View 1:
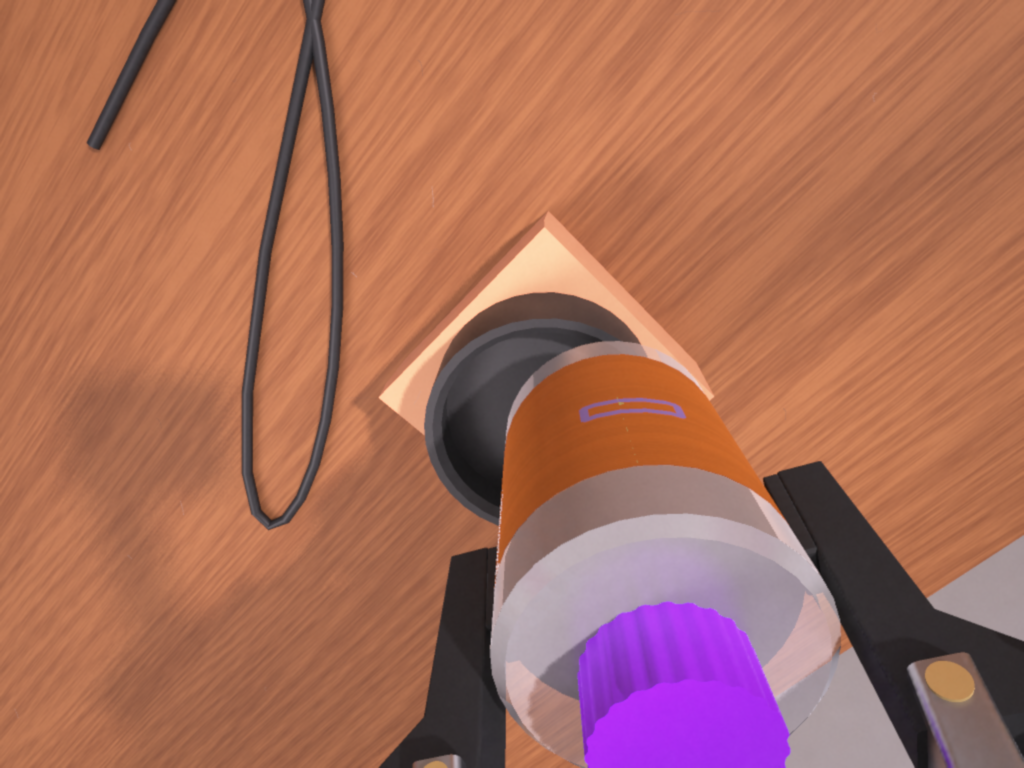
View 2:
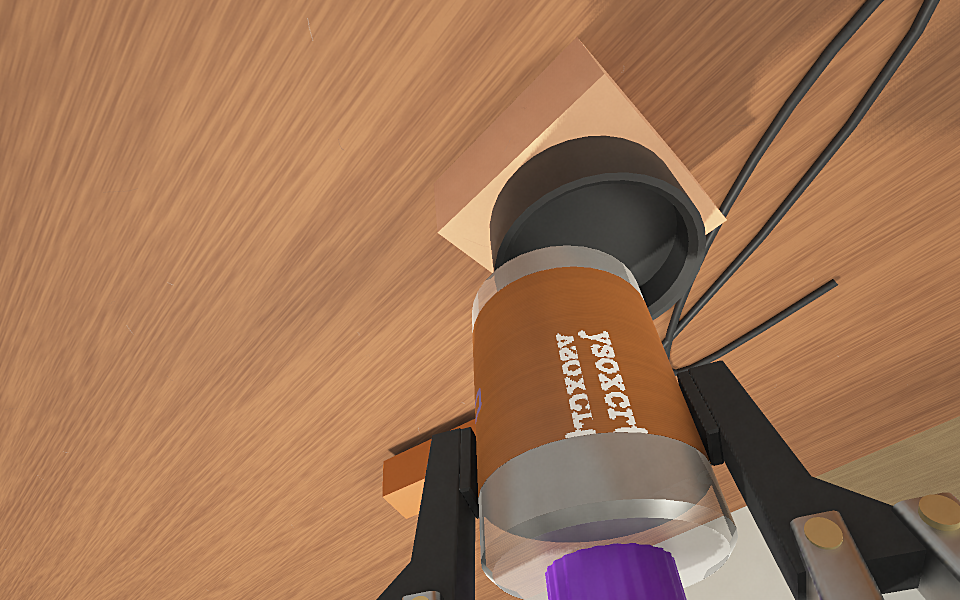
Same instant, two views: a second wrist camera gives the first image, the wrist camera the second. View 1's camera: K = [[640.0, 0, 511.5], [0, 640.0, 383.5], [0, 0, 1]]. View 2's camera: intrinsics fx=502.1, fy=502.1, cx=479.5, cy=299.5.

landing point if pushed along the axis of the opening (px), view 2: x=548, y=285
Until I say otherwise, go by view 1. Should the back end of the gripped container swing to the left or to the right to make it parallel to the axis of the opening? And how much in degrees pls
left, 1 deg
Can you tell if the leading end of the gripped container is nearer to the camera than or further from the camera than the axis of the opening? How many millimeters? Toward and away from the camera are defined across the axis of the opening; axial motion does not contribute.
nearer, 3.9 mm
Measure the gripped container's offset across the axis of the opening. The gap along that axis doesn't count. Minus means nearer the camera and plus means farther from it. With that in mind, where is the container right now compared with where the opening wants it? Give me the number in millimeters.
-3.9 mm
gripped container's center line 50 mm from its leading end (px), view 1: x=642, y=577
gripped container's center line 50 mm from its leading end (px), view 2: x=588, y=472
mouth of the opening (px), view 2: x=598, y=268
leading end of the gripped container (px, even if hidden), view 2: x=554, y=307
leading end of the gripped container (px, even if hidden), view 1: x=607, y=434
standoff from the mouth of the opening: 9.9 mm
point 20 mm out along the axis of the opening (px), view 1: x=546, y=478
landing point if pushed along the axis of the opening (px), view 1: x=603, y=414
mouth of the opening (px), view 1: x=545, y=434
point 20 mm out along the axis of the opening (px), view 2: x=616, y=315
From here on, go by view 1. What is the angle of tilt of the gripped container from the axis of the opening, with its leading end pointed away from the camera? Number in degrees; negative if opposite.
1
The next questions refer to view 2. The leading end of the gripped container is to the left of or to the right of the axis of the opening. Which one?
left
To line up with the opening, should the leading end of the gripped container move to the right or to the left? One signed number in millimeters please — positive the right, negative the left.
15.2
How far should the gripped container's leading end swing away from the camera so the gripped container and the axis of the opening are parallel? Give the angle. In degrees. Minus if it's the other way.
1
